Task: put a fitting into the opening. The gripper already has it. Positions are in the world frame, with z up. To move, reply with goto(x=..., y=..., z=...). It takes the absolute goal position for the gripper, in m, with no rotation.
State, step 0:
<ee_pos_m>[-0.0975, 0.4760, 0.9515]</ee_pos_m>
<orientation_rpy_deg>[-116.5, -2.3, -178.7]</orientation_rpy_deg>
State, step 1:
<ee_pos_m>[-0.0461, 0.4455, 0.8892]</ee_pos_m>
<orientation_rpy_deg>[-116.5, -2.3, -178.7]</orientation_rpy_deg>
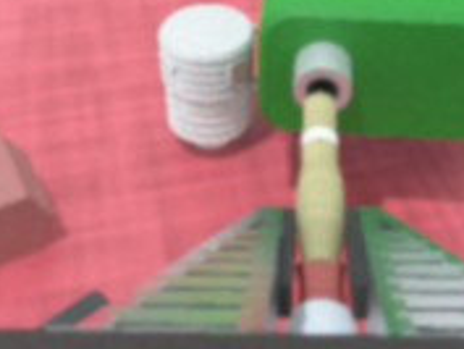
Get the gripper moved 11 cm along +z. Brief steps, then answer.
Now at [-0.0461, 0.4455, 0.8892]
Move by [0.0000, 0.0000, 0.1100]
x: -0.0461 + 0.0000 = -0.0461
y: 0.4455 + 0.0000 = 0.4455
z: 0.8892 + 0.1100 = 0.9992
Final answer: goto(x=-0.0461, y=0.4455, z=0.9992)
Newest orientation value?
[-116.5, -2.3, -178.7]
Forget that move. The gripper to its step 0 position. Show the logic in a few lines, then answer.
Now at [-0.0461, 0.4455, 0.8892]
Move by [-0.0514, 0.0305, 0.0623]
x: -0.0461 - 0.0514 = -0.0975
y: 0.4455 + 0.0305 = 0.4760
z: 0.8892 + 0.0623 = 0.9515
Final answer: goto(x=-0.0975, y=0.4760, z=0.9515)
